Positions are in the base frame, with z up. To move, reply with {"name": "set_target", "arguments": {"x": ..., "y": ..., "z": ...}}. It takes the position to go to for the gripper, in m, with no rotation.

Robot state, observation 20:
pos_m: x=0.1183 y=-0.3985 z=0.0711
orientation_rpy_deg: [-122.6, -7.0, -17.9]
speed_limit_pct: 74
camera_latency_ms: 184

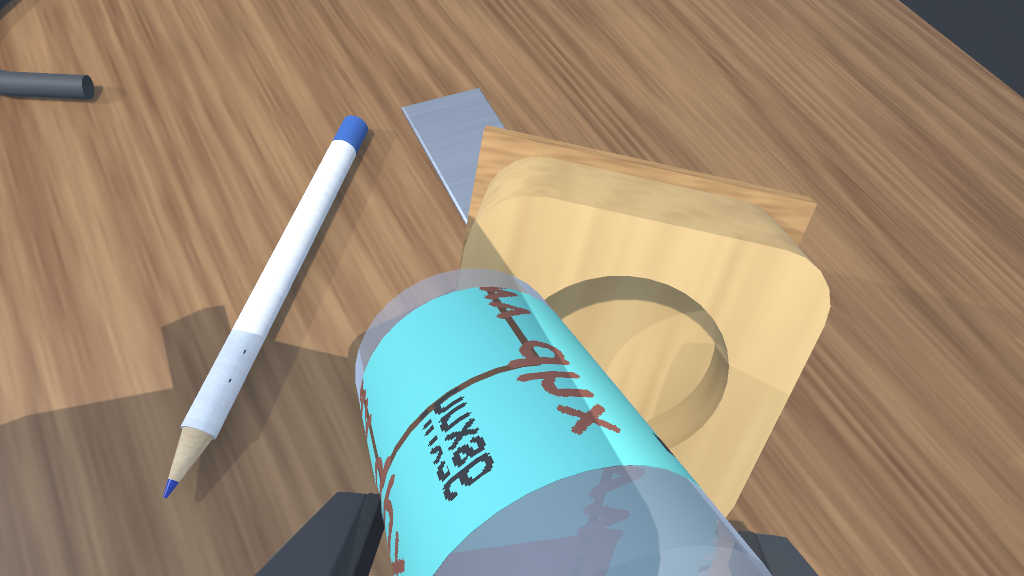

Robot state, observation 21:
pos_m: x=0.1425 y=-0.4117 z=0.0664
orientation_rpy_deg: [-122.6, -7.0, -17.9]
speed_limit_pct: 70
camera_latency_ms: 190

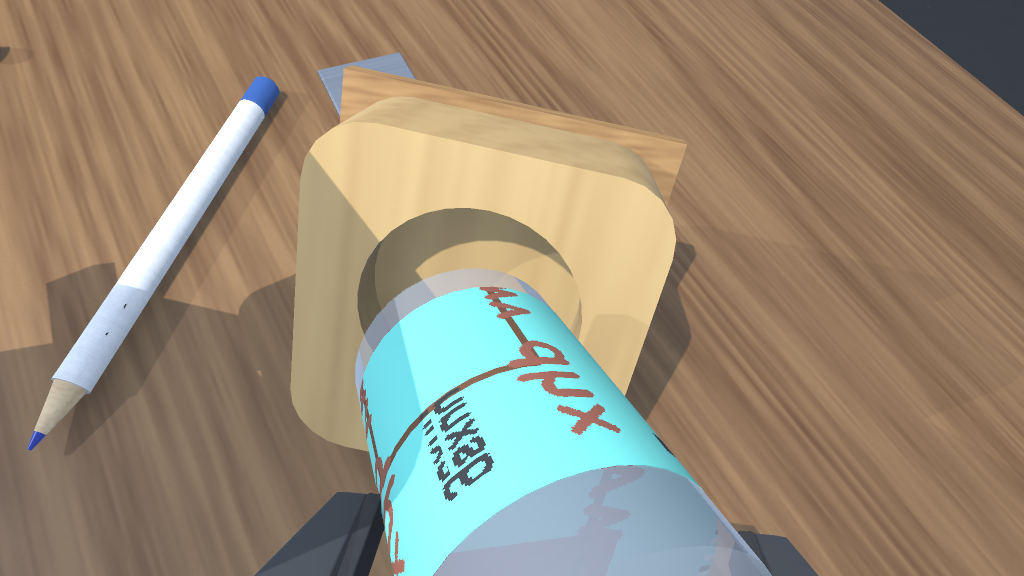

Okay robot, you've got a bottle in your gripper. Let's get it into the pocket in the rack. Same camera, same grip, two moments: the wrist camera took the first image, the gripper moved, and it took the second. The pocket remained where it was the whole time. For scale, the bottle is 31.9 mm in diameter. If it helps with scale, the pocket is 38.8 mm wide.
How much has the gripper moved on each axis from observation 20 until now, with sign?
x=0.0242 y=-0.0132 z=-0.0047
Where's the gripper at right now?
x=0.1425 y=-0.4117 z=0.0664
